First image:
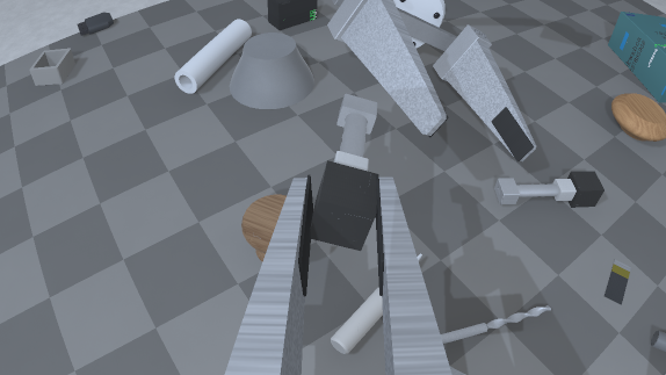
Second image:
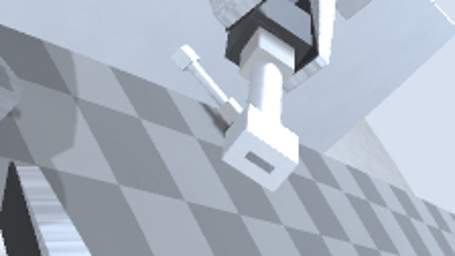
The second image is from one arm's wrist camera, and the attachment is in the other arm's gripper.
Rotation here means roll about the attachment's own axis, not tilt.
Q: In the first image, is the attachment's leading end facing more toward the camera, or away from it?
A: away

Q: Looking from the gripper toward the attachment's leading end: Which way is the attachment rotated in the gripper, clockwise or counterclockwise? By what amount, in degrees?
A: clockwise, 16°
